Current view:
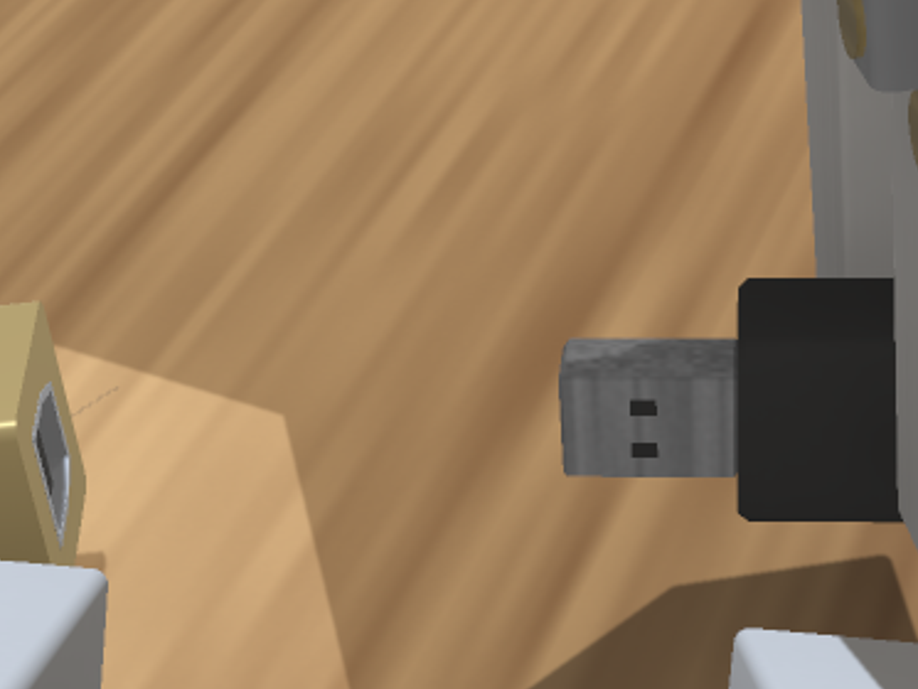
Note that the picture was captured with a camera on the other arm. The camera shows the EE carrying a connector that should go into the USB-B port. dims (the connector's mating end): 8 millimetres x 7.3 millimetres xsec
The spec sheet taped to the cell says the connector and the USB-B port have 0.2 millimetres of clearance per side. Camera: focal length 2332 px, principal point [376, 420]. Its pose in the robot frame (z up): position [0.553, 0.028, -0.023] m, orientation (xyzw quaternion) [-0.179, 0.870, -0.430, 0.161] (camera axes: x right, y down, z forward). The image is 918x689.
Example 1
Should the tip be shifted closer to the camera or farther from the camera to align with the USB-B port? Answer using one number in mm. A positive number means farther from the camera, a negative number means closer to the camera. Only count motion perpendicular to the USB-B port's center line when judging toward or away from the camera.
0.0
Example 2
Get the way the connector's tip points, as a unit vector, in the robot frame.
[0.94, 0.33, 0.03]
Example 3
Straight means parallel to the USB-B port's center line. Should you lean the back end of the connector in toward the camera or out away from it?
away
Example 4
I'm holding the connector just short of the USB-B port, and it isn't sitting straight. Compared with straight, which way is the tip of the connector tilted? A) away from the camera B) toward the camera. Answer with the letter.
A
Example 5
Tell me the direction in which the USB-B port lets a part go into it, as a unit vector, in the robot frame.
[0.89, 0.46, 0.00]
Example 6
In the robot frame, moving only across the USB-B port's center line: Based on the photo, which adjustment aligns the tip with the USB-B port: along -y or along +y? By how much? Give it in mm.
0.1 mm +y
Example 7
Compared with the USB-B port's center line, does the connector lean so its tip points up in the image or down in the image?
Up
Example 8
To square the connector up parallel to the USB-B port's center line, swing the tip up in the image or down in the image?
Down
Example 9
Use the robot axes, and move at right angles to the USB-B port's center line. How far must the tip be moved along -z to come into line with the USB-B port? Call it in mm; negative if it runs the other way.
0.1
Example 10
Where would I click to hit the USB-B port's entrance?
[53, 456]
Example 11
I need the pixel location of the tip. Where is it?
[564, 399]
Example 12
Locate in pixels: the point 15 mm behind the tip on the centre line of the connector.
[781, 400]
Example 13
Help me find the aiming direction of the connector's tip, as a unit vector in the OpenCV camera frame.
[-0.99, 0.00, 0.17]
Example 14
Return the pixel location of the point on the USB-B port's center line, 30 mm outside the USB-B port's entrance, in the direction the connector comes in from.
[473, 410]
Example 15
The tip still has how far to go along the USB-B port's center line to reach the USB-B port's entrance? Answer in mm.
36.4 mm
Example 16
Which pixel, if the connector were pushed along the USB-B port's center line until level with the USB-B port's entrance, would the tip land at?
[53, 454]
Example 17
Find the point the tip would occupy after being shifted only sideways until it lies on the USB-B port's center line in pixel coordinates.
[564, 401]
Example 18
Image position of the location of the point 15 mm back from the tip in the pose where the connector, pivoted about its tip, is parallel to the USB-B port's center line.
[779, 376]
